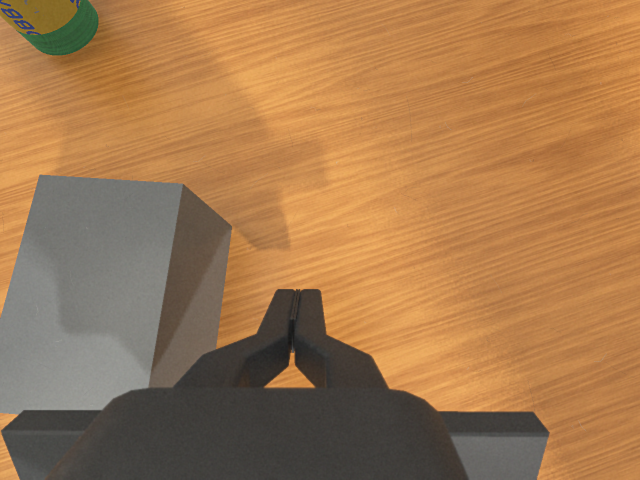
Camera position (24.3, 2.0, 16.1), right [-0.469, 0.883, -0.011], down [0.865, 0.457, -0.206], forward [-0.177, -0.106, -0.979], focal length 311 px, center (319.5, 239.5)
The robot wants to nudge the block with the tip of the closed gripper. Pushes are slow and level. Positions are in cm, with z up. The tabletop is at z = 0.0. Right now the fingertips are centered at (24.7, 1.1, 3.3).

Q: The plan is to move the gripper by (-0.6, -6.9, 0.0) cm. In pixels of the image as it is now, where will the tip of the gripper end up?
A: (165, 215)

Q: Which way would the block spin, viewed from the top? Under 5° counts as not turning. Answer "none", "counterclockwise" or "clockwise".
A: counterclockwise
